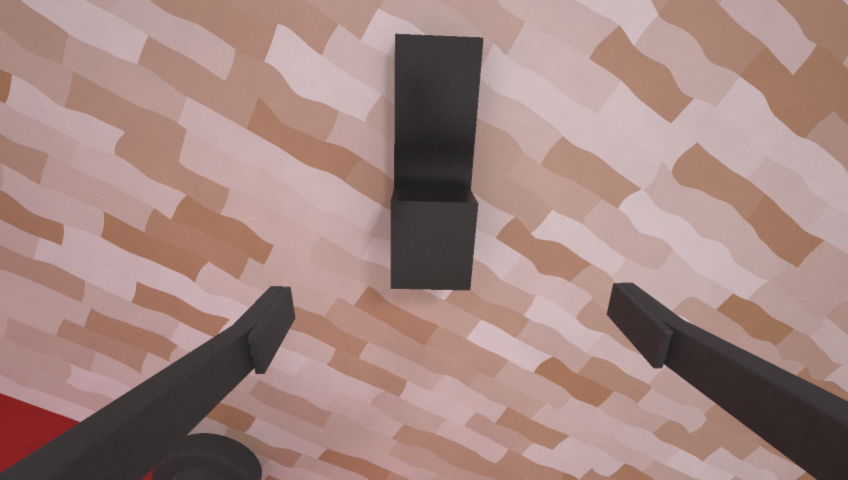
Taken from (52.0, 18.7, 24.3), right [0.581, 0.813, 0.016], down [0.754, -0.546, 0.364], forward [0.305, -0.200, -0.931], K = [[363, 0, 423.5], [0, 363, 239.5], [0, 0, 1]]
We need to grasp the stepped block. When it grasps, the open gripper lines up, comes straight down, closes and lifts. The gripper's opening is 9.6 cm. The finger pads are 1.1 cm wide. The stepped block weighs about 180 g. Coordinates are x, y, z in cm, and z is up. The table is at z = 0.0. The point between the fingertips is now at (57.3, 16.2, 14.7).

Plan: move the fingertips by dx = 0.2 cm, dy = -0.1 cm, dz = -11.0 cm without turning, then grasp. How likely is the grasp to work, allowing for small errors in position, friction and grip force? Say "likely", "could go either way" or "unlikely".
likely

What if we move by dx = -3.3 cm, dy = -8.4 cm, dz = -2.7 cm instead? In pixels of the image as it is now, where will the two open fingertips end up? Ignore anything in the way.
(97, 316) and (344, 313)

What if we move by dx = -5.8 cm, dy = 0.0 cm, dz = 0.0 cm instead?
(136, 142) and (513, 140)

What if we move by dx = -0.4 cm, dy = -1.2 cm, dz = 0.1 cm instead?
(256, 314) and (570, 310)

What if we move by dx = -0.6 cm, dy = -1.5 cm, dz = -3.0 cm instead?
(277, 270) and (527, 268)
